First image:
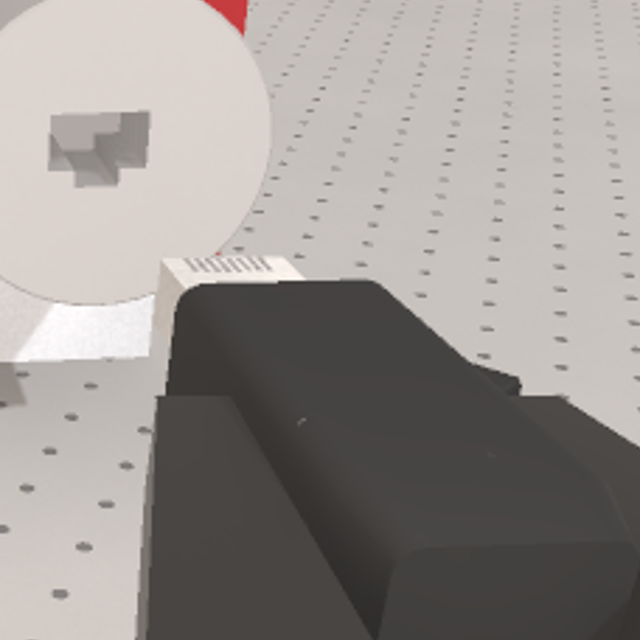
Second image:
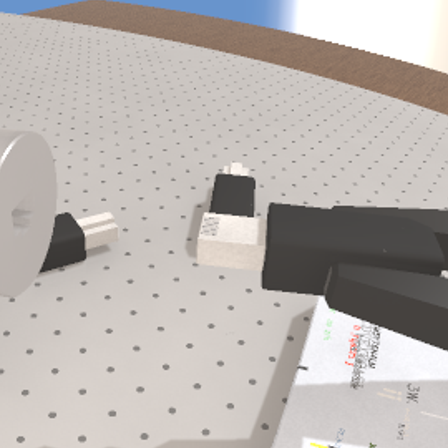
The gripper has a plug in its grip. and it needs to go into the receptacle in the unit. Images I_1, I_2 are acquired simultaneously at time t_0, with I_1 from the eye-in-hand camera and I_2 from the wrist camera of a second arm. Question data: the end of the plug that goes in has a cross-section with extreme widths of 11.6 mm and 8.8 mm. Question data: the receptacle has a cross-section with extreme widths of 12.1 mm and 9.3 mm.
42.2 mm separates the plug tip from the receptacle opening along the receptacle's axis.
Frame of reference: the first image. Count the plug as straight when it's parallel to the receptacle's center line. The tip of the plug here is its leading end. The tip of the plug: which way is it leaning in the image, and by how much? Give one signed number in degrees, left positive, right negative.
2°
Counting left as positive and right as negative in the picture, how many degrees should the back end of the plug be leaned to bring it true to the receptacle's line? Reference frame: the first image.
2°
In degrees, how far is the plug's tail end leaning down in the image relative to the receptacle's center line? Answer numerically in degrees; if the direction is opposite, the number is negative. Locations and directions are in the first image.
-1
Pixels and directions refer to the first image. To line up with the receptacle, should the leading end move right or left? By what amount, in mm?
Left, 2.6 mm
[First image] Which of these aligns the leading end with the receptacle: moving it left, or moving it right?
Left
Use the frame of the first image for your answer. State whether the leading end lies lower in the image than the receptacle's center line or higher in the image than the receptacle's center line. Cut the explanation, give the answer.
Lower
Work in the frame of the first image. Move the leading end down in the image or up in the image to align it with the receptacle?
Up
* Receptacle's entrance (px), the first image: (98, 141)
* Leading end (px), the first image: (216, 289)
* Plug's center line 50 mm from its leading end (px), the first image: (464, 580)
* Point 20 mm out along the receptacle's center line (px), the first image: (137, 196)
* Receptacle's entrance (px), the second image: (23, 212)
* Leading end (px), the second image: (199, 237)
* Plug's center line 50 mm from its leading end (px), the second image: (412, 260)
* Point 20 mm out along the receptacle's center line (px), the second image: (102, 223)
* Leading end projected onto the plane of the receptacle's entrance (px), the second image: (28, 212)
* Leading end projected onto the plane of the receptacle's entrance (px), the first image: (118, 154)
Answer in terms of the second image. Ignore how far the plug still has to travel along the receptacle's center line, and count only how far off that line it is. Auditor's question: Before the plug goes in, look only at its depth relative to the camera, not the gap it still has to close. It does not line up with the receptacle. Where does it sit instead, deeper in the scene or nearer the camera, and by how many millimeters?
Deeper in the scene, 3.1 mm
